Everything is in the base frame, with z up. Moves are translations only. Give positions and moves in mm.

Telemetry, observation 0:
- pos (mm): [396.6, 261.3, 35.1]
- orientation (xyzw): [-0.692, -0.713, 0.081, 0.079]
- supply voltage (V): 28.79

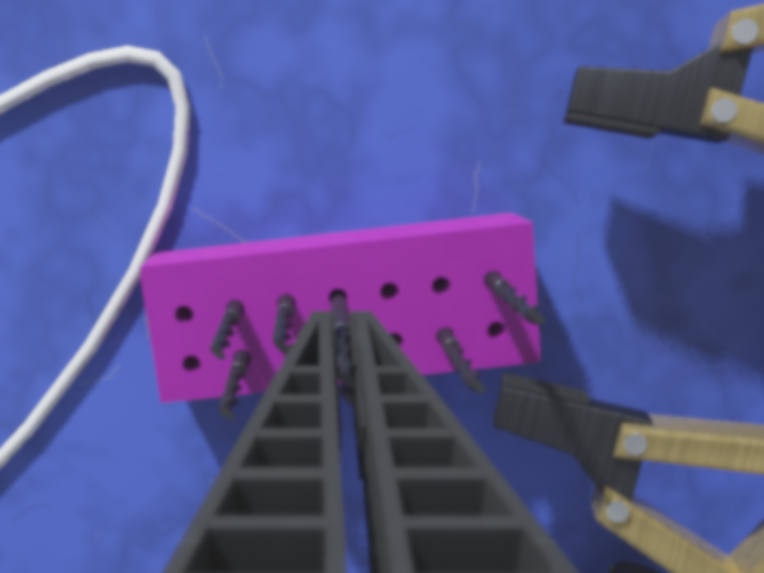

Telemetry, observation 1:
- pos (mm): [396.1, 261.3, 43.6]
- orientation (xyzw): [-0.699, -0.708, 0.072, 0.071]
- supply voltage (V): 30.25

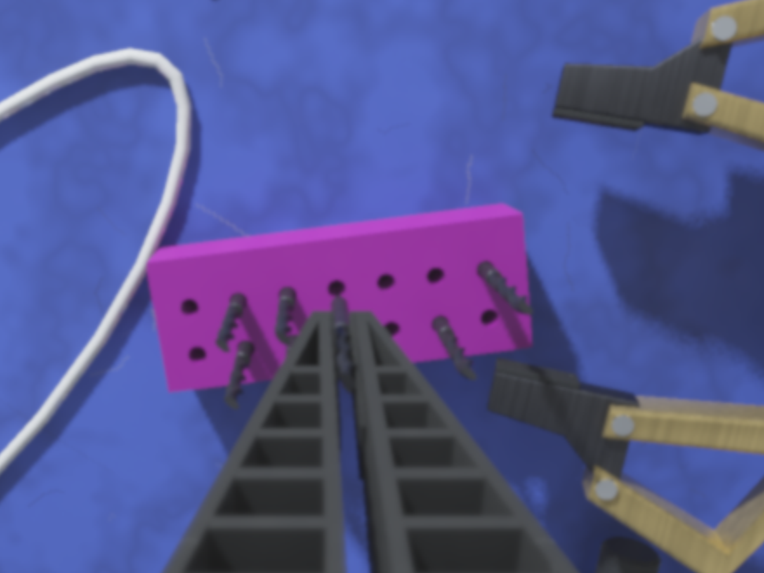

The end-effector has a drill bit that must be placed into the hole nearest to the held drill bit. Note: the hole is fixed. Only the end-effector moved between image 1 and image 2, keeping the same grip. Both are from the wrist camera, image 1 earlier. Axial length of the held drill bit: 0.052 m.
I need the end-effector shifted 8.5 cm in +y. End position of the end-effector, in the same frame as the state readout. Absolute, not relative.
[396.1, 346.3, 43.6]
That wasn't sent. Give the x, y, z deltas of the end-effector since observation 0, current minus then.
[-0.5, 0.0, 8.5]
